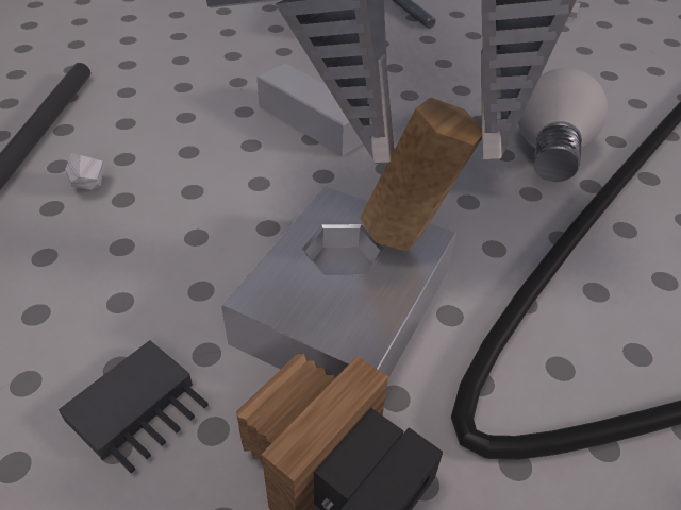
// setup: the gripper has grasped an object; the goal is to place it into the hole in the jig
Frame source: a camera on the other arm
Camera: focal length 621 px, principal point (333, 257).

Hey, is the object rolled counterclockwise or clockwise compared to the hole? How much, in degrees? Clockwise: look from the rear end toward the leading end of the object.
4° clockwise

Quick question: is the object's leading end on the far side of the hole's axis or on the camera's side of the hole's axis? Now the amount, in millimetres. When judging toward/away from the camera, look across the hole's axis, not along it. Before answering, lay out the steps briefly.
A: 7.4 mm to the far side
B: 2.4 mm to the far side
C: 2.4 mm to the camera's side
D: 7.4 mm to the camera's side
Leading end at (390, 227), hole at (342, 248)
Gap along the axis ≈ 8.6 mm
Pushed straight in, it lands at (388, 247)
Its miss has a component of 5.3 px away from the camera
Scale that way ≈ 2.2 px/mm
Offset = 5.3 / 2.2 = 2.4 mm
Final answer: B

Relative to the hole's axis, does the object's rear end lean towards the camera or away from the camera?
Away

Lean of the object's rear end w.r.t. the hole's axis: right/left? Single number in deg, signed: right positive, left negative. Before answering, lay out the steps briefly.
Leading end at (390, 227)
30 mm back along its center line: (433, 151)
If it were straight, that would be at (399, 148)
The difference has a component of 34.3 px right
At about 3.62 px/mm, that's 34.3 / 3.62 = 9.5 mm
Its rear end leans asin(9.5 / 30) = 18° that way, so its leading end points left
Final answer: 18

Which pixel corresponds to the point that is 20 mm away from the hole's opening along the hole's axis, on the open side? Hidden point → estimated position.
(345, 201)

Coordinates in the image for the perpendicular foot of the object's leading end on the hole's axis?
(343, 229)
